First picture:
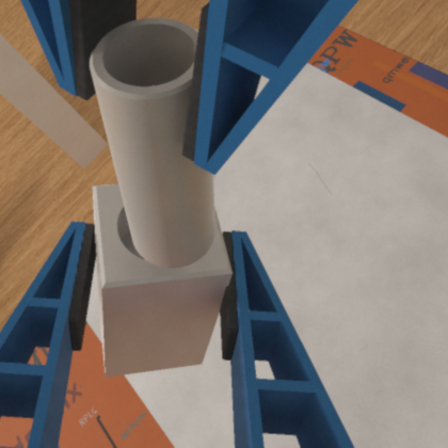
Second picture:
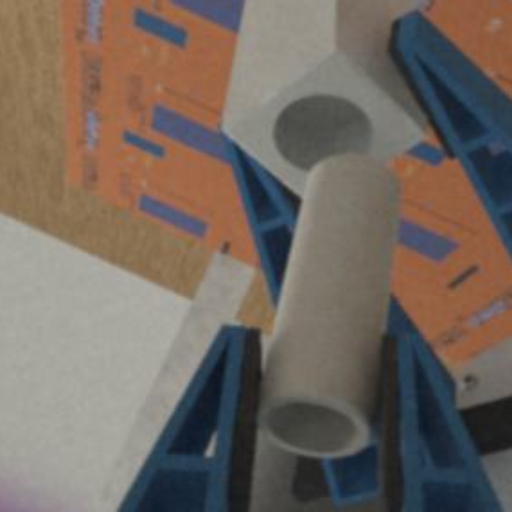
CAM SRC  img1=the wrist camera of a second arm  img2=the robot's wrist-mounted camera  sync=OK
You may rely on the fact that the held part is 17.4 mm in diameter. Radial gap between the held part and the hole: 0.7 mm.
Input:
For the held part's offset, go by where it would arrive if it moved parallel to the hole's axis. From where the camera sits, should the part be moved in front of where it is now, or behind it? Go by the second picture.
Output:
in front
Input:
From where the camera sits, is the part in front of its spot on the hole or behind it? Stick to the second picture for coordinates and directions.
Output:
behind
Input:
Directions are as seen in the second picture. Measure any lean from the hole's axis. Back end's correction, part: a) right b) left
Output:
a
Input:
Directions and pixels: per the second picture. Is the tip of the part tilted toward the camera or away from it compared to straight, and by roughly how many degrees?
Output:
Toward the camera, 5°
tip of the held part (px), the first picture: (173, 229)
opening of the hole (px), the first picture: (157, 225)
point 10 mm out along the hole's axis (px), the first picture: (160, 200)
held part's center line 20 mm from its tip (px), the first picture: (165, 172)
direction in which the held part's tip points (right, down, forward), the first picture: [0.10, 0.66, 0.75]
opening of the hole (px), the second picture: (322, 135)
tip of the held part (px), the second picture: (354, 188)
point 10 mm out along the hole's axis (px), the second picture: (321, 169)
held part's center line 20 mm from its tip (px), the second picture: (339, 274)
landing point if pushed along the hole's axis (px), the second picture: (355, 155)
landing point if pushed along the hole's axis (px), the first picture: (169, 253)
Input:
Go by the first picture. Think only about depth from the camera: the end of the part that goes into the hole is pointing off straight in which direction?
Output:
Away from the camera
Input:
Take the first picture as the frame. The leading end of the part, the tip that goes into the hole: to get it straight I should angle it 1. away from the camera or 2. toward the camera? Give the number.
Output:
2
